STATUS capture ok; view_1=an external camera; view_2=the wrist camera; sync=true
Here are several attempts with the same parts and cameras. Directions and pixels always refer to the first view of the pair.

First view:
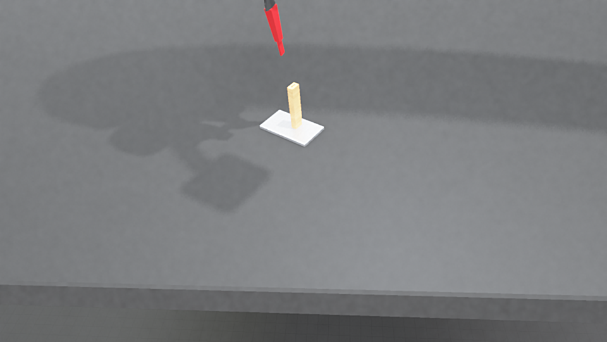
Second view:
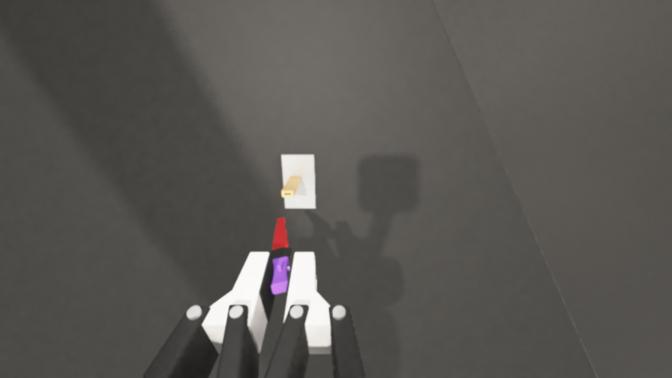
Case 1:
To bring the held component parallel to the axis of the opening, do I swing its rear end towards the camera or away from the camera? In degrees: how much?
9° away

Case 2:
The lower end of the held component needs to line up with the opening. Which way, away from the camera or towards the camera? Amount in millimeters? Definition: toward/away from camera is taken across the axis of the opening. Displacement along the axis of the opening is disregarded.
5.2 mm towards
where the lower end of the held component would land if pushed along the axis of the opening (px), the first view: [285, 83]

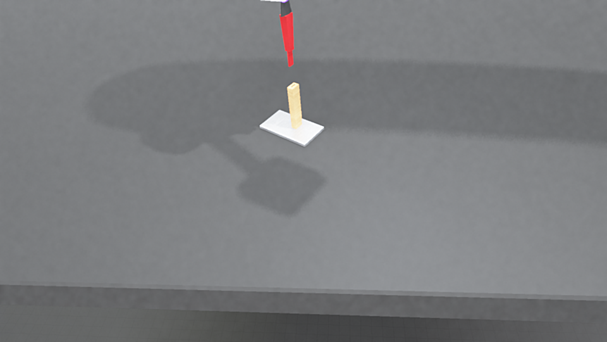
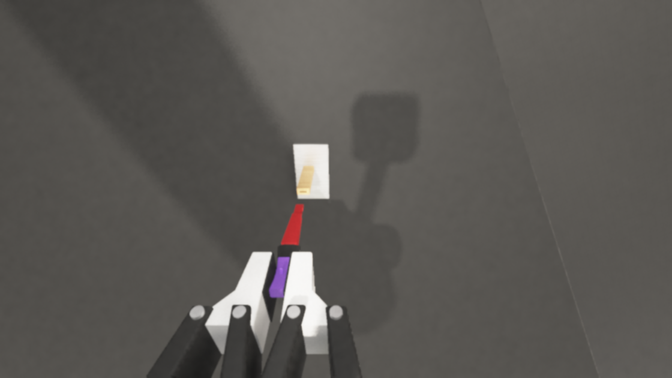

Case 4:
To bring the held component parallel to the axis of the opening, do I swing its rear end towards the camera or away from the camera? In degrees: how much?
0°

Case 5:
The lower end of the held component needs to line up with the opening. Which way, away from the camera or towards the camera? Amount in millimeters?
0.0 mm
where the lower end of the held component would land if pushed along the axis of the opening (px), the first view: [293, 85]
